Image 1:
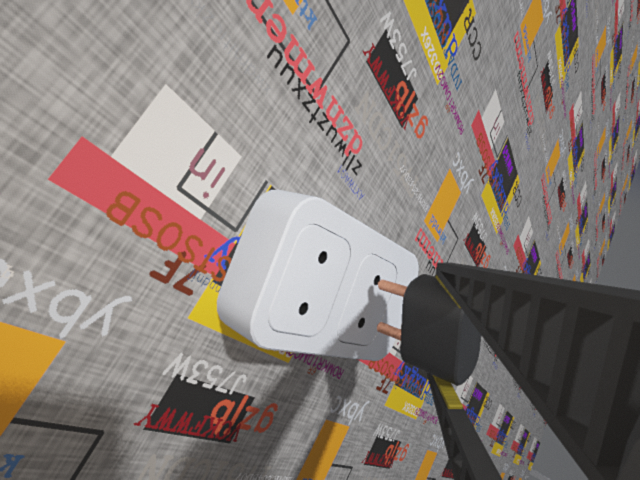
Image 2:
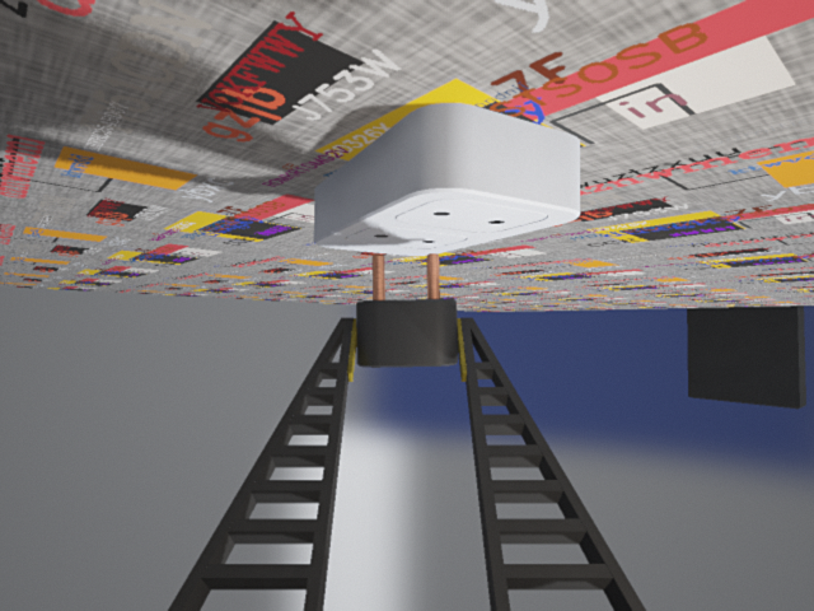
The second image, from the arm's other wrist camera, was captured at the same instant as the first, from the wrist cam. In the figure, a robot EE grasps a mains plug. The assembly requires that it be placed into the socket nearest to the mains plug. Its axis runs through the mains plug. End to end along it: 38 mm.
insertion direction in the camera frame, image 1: [-0.71, -0.21, 0.68]
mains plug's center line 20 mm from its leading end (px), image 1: x=423, y=321
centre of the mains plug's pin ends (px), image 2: x=405, y=254
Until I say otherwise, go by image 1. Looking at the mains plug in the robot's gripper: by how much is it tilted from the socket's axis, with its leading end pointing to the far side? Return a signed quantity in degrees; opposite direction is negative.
0
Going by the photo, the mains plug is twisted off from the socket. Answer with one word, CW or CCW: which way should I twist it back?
CW
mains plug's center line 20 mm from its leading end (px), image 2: x=406, y=311
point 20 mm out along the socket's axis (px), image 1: x=410, y=318
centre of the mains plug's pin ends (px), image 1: x=379, y=305
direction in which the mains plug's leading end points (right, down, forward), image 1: [-0.72, -0.18, 0.67]
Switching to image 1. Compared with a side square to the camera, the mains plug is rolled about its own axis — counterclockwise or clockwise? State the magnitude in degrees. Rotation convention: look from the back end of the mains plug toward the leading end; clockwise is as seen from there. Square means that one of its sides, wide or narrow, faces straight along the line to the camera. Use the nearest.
30° counterclockwise
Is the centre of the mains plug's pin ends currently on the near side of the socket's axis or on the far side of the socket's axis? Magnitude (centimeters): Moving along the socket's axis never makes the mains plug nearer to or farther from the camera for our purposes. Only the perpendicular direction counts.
0.01 cm to the near side
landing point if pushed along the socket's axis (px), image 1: x=369, y=301
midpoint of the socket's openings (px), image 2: x=405, y=239
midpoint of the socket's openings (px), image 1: x=369, y=301
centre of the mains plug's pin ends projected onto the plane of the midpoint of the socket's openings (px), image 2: x=405, y=239
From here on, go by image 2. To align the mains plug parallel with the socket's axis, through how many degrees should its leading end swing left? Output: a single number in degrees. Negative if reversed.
-2
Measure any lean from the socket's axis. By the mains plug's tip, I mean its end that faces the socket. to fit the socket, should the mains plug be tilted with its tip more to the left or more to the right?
right
